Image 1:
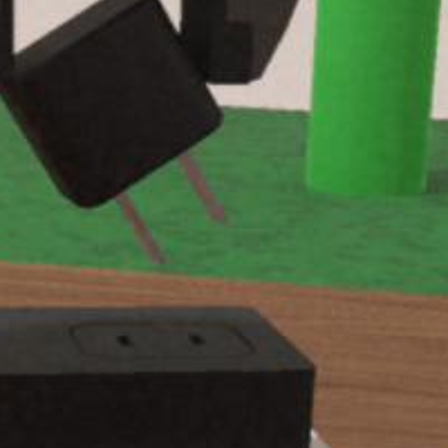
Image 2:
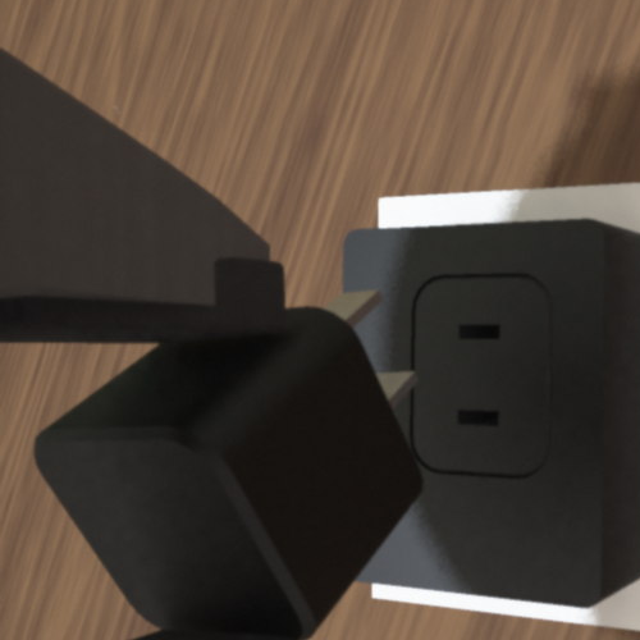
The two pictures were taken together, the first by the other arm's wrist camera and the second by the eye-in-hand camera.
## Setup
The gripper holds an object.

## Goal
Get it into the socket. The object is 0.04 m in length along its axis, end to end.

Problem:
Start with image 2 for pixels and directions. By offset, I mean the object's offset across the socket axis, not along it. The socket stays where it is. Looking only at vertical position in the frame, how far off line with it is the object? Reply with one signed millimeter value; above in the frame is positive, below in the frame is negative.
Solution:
+6 mm
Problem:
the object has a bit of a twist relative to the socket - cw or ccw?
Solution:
ccw
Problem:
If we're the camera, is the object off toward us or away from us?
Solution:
away from us
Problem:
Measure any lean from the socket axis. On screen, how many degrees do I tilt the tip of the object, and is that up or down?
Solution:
32.6°, down
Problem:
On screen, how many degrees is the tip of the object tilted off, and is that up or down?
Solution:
32.6°, up
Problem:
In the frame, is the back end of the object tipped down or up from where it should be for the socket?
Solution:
down
